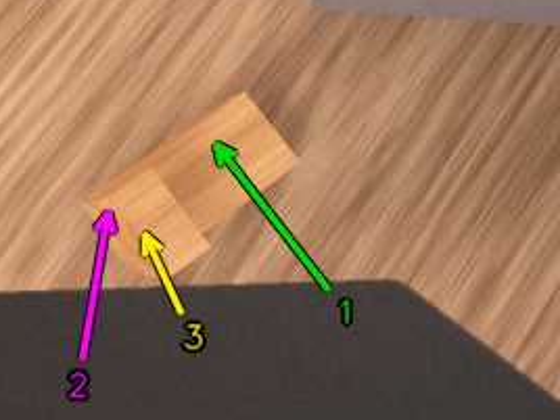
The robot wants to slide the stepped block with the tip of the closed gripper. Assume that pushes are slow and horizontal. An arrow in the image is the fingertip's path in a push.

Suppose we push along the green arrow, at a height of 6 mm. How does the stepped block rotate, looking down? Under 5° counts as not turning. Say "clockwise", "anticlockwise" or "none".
anticlockwise
